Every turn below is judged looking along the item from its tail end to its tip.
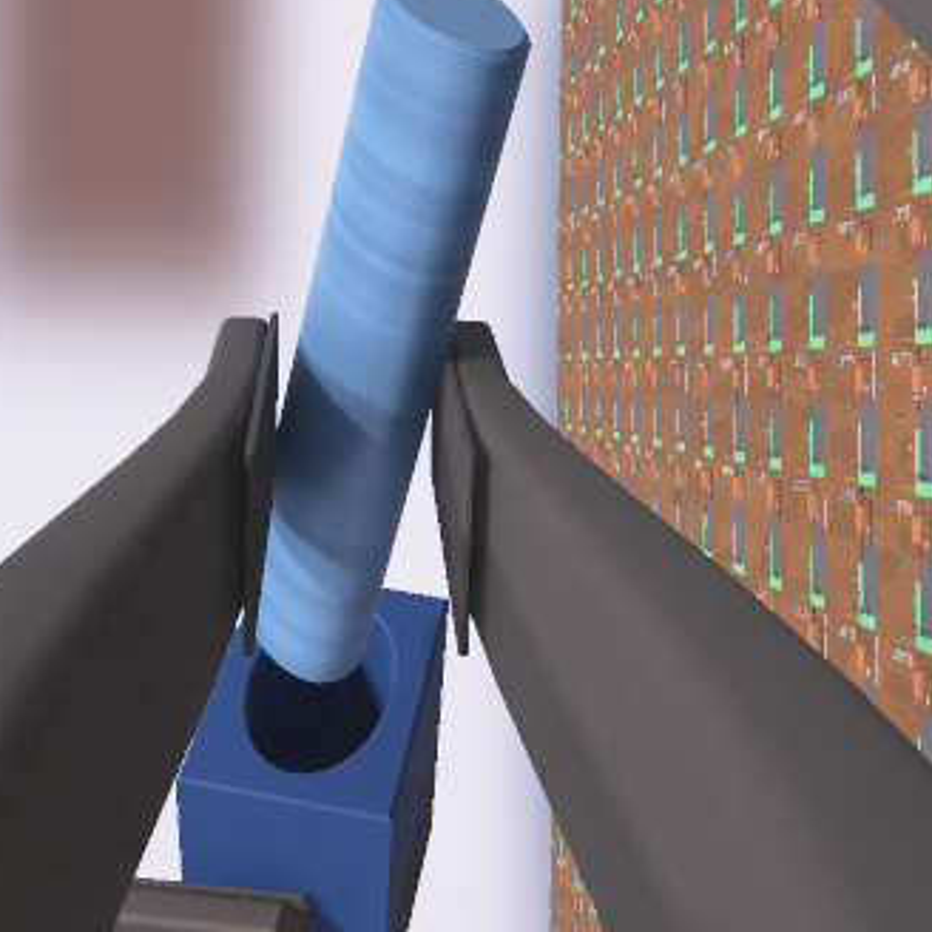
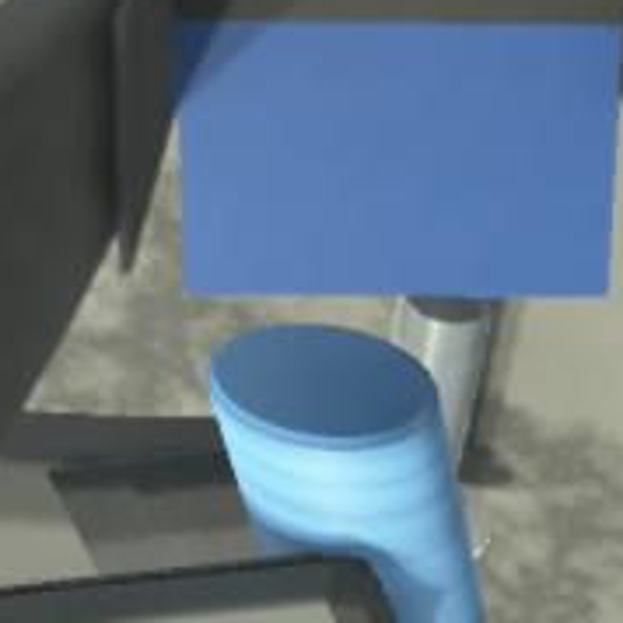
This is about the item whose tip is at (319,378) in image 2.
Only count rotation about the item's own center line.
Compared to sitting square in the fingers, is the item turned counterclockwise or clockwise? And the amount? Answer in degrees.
counterclockwise, 11°

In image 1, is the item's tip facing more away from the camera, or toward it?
away
